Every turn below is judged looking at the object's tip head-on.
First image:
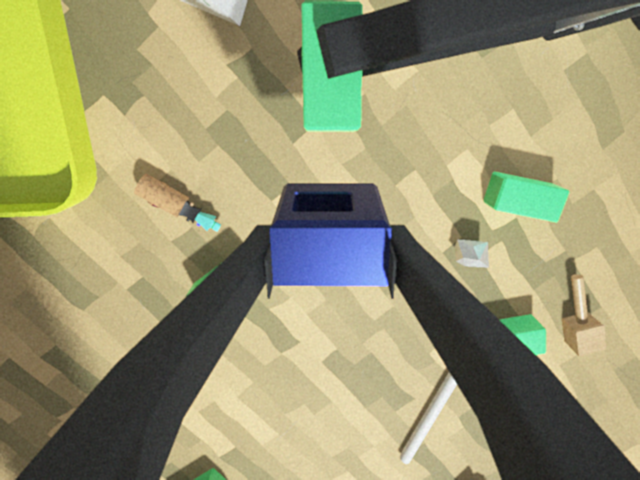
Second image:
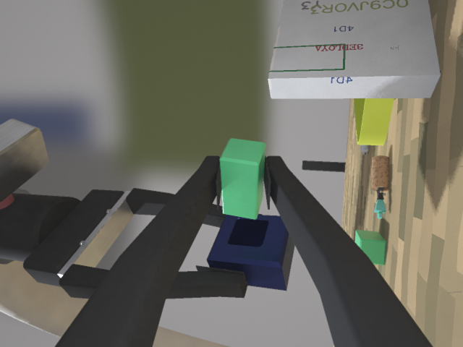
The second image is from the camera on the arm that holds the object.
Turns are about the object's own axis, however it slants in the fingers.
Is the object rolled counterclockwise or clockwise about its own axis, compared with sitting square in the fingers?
counterclockwise
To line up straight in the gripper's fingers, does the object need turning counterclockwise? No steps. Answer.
no
